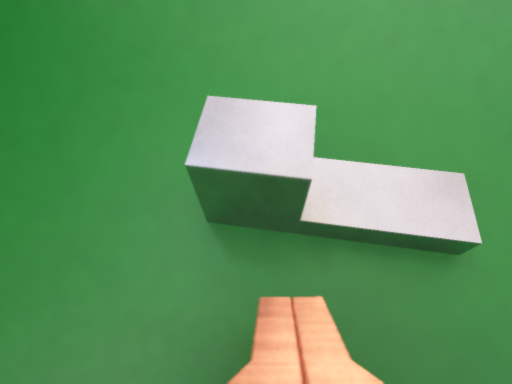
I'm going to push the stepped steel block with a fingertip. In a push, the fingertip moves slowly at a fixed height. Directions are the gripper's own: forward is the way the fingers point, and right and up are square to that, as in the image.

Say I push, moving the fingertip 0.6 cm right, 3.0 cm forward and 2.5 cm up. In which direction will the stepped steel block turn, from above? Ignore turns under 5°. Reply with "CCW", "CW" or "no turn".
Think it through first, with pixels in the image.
The push goes from [290, 327] to [299, 201].
In the image, it goes mostly up.
The center of mass is at [301, 182].
The push's line passes through the center of mass.
Pushing up, through the center of mass, slides it with almost no turn.
Answer: no turn

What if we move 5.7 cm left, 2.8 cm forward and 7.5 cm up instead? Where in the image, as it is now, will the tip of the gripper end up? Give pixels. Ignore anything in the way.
[81, 43]
